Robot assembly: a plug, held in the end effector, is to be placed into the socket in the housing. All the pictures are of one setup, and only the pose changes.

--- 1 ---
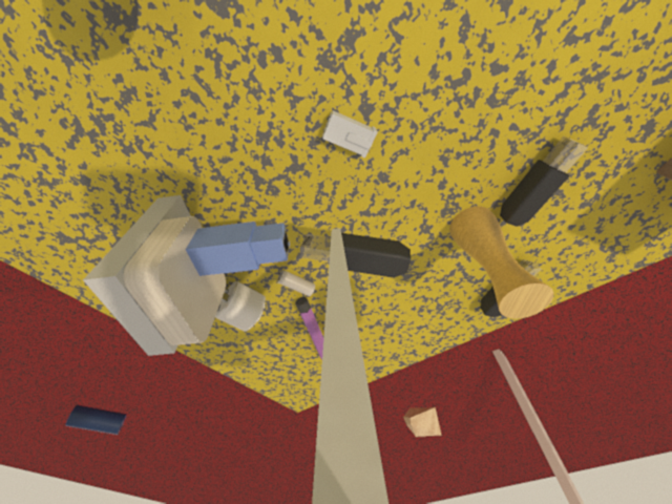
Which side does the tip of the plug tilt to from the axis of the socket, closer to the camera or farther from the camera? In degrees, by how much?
3 degrees farther

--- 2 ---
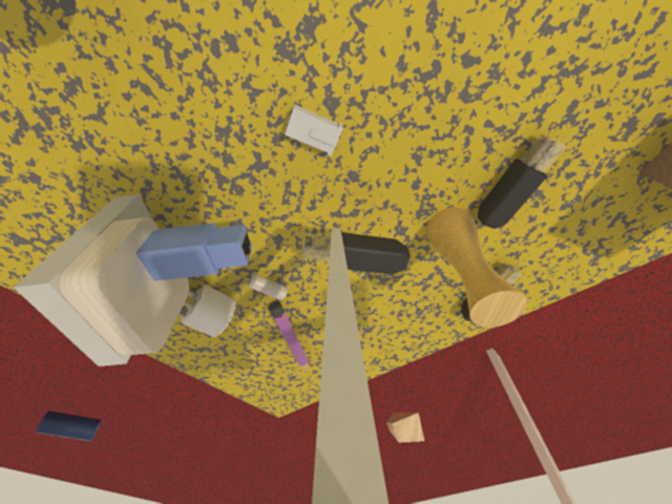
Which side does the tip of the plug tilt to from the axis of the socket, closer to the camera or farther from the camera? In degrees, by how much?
10 degrees closer

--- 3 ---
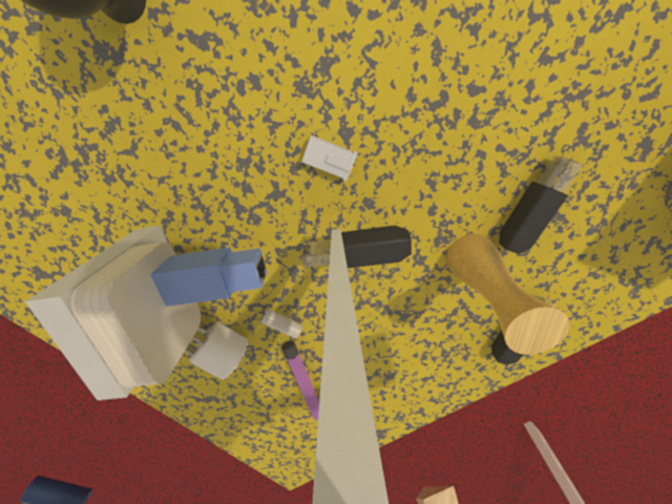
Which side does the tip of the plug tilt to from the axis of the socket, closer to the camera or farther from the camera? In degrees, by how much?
3 degrees farther

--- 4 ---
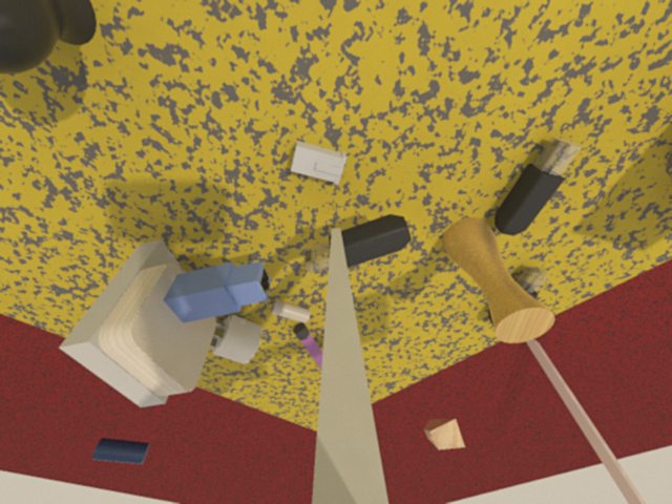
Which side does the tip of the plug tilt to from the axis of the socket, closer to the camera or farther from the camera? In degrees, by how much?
4 degrees farther

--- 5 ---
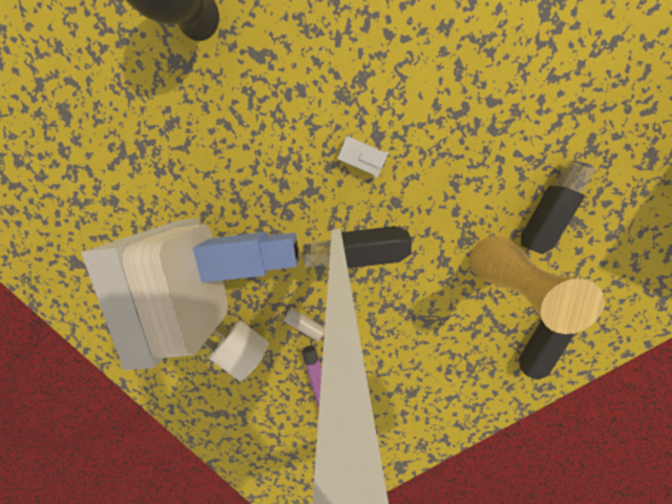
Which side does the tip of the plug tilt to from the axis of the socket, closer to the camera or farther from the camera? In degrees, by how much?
1 degree closer

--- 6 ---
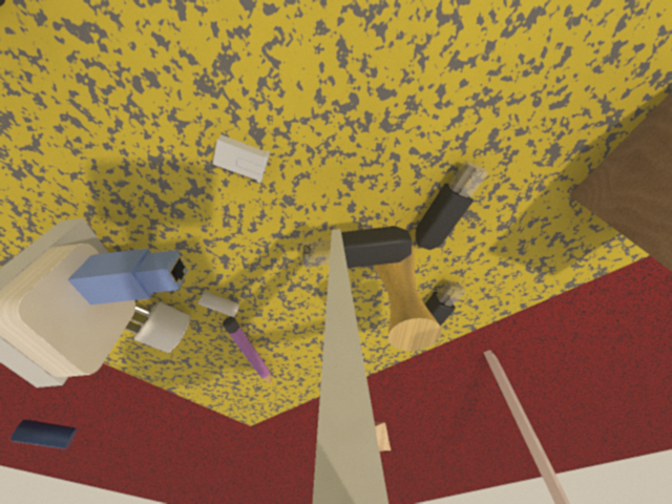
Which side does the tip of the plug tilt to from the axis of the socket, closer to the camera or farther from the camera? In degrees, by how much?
0 degrees

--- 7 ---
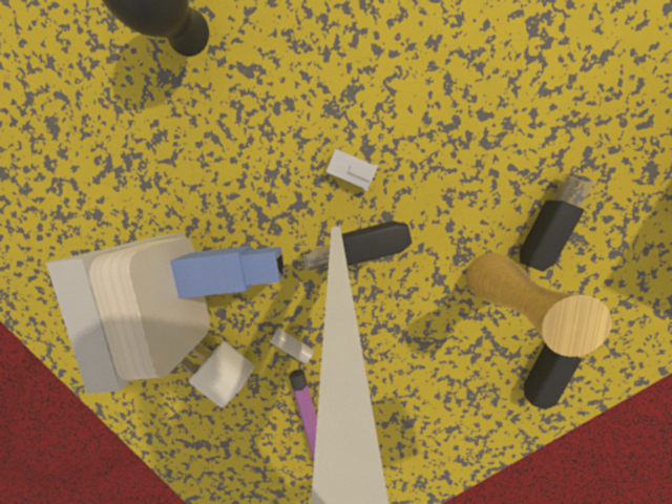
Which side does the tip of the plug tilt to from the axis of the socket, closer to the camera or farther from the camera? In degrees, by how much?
1 degree farther

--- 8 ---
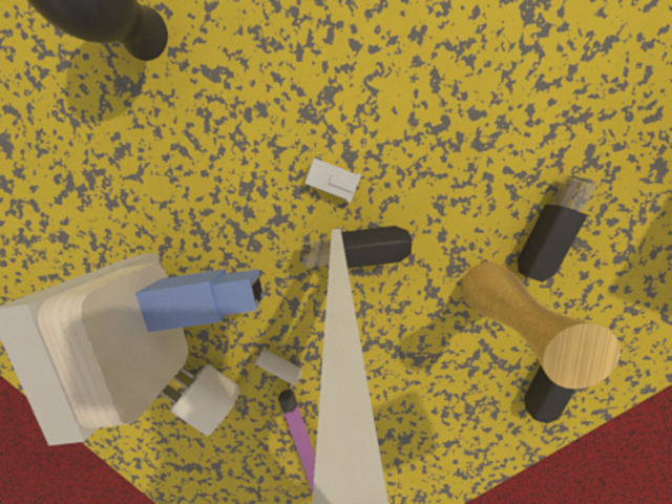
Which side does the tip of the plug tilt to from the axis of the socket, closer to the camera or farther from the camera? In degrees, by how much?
0 degrees
